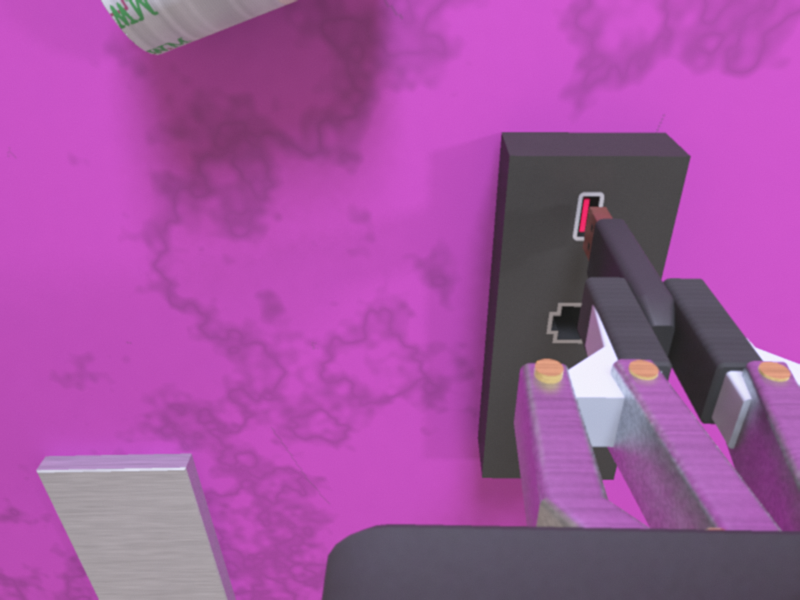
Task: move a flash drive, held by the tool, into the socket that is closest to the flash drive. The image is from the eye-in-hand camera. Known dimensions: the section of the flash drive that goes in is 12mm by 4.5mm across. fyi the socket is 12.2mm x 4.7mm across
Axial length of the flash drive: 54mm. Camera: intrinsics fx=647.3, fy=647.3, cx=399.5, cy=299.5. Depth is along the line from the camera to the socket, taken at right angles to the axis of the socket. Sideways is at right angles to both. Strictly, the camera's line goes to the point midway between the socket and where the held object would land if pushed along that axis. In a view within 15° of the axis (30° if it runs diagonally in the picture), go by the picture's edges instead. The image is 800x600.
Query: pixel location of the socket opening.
(588, 216)

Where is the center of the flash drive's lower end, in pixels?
(594, 227)

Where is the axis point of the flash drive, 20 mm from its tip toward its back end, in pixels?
(613, 264)

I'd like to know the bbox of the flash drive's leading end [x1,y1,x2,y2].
[582, 206, 606, 248]

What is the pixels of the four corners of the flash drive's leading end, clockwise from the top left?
(588, 206), (606, 206), (599, 248), (582, 248)

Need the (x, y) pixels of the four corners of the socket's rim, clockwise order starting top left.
(582, 195), (600, 195), (593, 237), (576, 237)

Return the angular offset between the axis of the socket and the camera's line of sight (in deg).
28°

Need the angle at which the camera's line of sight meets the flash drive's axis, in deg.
29°

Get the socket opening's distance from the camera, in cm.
18.5 cm

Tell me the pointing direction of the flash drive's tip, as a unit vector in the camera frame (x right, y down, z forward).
[0.03, -0.53, 0.85]

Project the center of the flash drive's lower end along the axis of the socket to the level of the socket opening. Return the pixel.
(588, 217)

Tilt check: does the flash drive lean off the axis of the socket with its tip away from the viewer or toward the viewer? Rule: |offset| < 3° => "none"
none

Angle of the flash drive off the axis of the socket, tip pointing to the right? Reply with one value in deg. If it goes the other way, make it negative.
0

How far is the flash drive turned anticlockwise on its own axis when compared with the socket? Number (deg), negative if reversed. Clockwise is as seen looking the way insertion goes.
0
